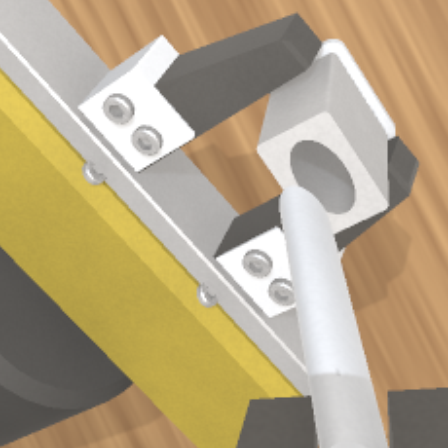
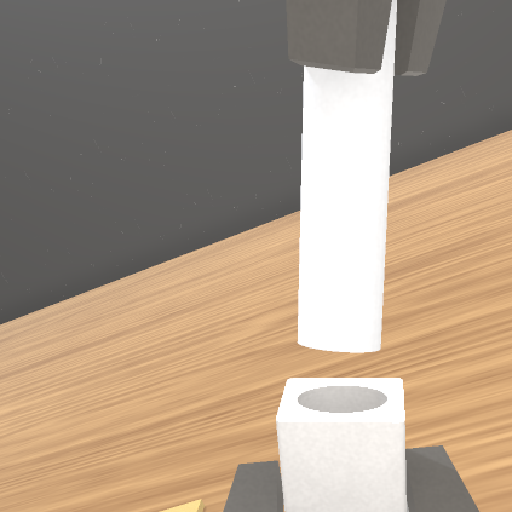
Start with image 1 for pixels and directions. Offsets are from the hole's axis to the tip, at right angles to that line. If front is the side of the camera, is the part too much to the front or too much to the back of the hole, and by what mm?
Too much to the back, 1.5 mm.

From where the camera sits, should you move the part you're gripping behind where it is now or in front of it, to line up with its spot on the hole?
In front

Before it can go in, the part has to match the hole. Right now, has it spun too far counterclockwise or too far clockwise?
clockwise

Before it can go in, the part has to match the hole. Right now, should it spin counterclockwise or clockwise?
counterclockwise

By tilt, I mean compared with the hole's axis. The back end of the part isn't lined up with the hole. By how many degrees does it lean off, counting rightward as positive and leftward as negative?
+10°

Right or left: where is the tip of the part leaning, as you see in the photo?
left

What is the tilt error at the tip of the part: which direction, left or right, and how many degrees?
Left, 10°

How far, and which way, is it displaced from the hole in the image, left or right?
1.8 mm left

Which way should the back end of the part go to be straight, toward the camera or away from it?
Away from the camera, by 3°.

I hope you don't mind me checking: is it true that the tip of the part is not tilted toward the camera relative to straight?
Yes

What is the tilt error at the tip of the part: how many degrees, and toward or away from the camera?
3° away from the camera

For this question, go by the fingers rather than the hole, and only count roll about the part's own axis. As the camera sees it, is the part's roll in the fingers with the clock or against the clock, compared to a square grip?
against the clock

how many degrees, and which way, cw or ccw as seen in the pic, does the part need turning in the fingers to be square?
21° cw
